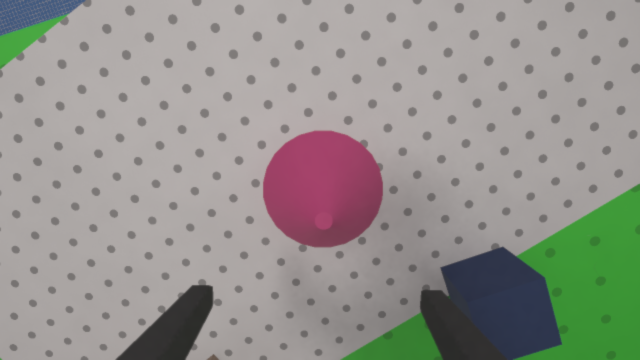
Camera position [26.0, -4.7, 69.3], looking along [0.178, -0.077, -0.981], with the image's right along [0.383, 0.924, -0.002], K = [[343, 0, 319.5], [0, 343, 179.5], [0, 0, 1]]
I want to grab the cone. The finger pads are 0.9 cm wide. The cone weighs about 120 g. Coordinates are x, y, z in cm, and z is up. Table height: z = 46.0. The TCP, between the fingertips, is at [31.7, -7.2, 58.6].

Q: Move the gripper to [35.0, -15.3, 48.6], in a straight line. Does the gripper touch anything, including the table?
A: No.

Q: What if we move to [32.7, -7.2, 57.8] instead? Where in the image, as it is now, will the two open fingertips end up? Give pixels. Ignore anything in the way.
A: [231, 306] and [423, 310]

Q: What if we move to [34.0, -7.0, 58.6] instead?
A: [245, 346] and [446, 350]

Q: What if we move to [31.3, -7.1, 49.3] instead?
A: [260, 208] and [377, 211]

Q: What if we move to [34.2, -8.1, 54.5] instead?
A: [246, 299] and [395, 303]

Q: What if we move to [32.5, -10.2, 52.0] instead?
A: [206, 263] and [338, 266]

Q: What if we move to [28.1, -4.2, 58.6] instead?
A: [248, 166] and [471, 171]
